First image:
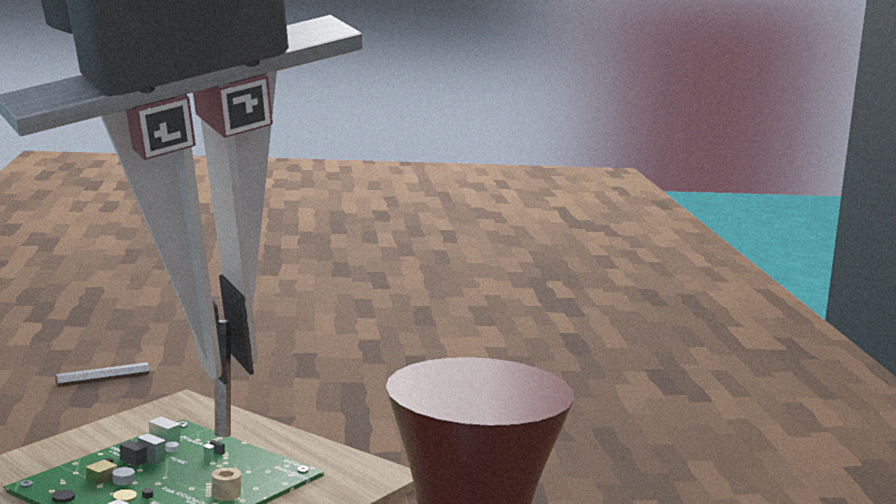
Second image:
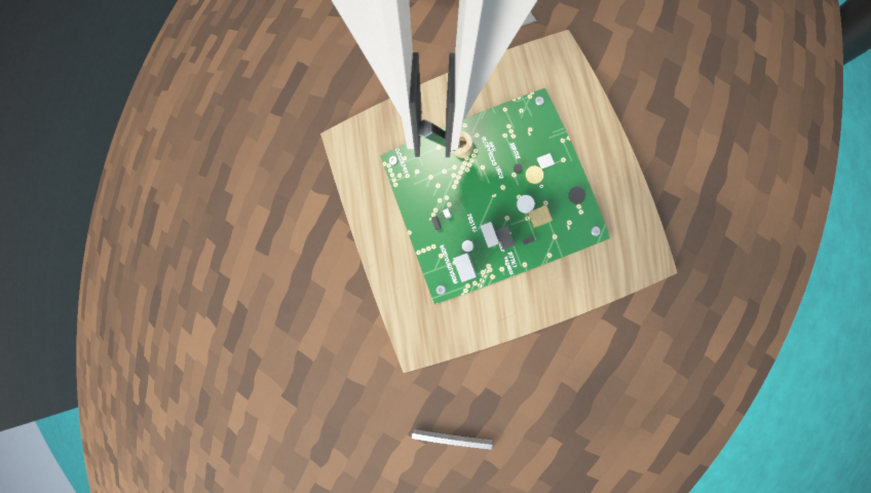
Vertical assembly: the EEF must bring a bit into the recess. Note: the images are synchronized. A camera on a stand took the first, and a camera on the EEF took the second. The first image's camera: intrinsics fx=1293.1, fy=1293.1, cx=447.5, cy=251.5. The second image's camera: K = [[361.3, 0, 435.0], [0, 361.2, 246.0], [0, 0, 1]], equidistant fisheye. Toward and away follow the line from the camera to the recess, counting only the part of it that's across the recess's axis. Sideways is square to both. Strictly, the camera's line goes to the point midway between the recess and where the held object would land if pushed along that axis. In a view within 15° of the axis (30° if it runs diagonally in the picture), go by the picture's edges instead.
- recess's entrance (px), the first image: (226, 473)
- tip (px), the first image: (222, 436)
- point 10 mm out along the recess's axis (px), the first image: (226, 447)
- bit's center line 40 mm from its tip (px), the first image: (222, 323)
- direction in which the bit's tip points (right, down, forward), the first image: [-0.01, 1.00, 0.10]
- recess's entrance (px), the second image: (460, 142)
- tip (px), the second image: (454, 144)
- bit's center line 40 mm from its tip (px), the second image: (424, 128)
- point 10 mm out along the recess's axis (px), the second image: (456, 135)
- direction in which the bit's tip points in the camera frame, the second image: [0.26, -0.15, 0.95]
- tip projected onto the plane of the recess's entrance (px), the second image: (459, 152)
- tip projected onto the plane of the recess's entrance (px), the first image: (222, 468)
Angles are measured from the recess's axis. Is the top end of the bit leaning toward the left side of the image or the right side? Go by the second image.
Left side
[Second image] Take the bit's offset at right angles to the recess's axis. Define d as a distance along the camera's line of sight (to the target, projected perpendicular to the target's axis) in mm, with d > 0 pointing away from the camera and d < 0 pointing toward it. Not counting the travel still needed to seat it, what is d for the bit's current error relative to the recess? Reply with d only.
-4
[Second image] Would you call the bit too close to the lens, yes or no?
Yes
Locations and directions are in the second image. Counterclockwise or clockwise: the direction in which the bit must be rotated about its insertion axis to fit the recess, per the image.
counterclockwise
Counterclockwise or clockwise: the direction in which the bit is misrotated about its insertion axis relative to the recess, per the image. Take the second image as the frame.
clockwise
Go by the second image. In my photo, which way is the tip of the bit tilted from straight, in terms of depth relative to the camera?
Away from the camera
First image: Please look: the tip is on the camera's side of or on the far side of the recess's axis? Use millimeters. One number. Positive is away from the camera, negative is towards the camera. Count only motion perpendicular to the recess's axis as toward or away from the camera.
4
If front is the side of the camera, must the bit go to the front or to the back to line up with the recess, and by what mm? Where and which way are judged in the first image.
To the front, 4 mm.
